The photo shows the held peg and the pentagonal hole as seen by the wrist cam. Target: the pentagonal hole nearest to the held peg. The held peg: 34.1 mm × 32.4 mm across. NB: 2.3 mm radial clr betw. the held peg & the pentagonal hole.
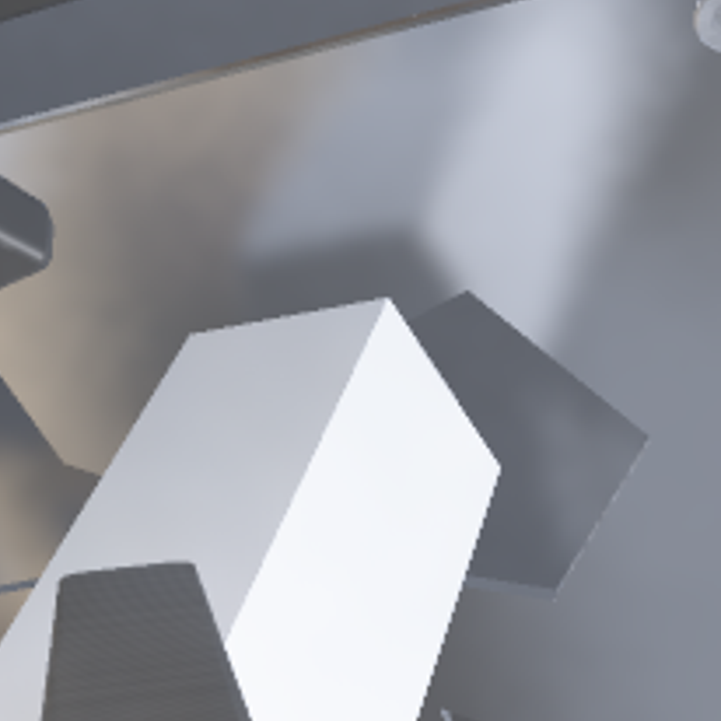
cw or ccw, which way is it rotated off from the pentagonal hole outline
cw

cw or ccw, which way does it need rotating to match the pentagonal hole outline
ccw

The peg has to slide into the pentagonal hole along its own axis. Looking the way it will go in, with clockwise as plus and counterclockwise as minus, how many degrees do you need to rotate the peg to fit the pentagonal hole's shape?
-18.4°

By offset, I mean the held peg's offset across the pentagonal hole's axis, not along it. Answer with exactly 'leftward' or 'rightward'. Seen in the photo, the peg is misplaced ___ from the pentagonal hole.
leftward

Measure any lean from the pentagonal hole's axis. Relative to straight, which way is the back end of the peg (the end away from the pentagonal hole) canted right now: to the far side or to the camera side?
Camera side

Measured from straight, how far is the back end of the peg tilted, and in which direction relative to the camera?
3.6°, toward the camera

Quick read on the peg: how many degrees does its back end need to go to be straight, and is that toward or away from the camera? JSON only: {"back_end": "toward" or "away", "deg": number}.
{"back_end": "away", "deg": 3.6}

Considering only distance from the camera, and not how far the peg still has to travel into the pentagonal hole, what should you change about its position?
Move it farther from the camera

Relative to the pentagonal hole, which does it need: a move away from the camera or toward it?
away
